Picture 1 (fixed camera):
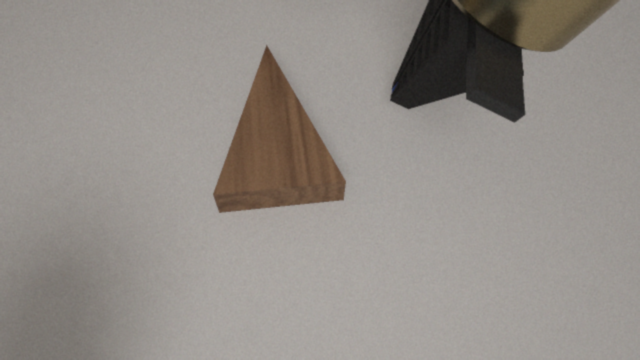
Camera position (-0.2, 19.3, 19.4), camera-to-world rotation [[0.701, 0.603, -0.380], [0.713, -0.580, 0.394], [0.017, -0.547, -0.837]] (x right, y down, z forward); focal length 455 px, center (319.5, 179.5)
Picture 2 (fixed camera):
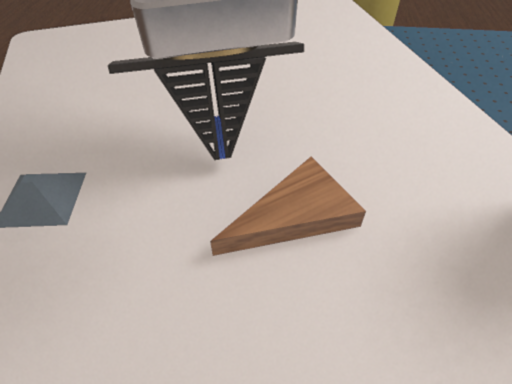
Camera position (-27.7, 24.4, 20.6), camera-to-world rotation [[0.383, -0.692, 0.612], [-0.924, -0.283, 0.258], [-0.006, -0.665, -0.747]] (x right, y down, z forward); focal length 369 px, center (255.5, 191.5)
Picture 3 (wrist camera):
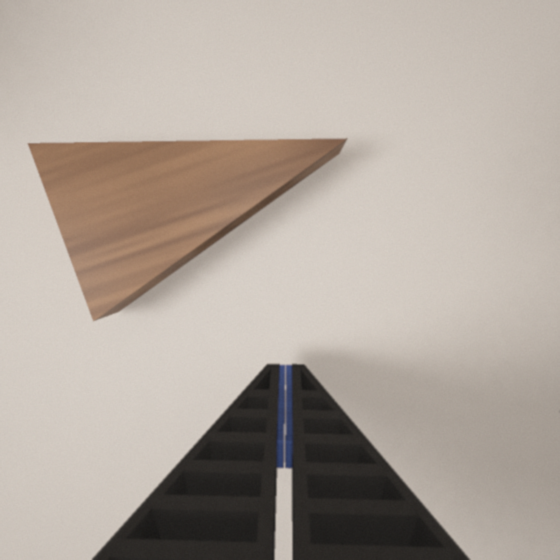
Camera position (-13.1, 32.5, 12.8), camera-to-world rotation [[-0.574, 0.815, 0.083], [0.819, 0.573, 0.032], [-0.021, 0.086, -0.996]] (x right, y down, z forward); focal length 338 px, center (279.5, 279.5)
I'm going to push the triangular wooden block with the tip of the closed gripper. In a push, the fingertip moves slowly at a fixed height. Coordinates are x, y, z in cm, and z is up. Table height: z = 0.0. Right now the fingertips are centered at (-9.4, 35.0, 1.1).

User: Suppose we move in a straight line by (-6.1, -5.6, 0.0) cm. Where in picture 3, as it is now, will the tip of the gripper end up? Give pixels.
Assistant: (253, 139)

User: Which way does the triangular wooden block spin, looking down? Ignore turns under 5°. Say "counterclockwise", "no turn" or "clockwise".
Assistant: counterclockwise

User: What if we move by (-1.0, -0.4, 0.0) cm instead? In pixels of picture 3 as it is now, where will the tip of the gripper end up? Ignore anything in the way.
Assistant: (292, 348)

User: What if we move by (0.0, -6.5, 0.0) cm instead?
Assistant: (132, 270)

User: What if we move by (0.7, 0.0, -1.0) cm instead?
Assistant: (275, 380)
